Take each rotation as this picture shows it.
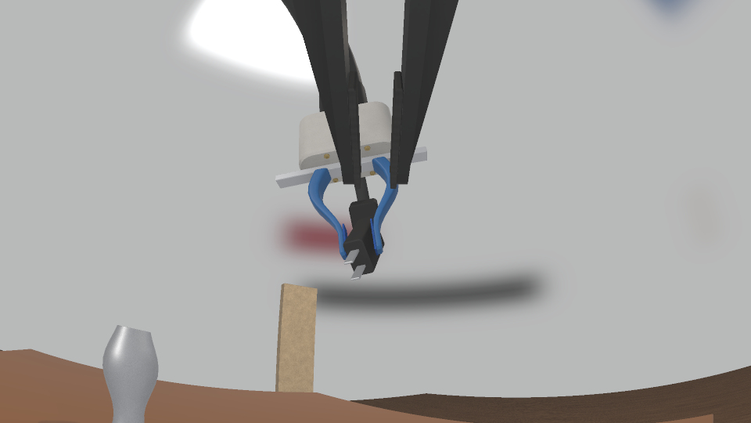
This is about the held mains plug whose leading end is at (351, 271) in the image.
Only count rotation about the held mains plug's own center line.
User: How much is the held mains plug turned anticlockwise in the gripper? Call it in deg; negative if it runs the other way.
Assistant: 9.4
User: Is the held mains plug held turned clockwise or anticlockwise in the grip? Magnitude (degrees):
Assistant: 9.4 degrees anticlockwise
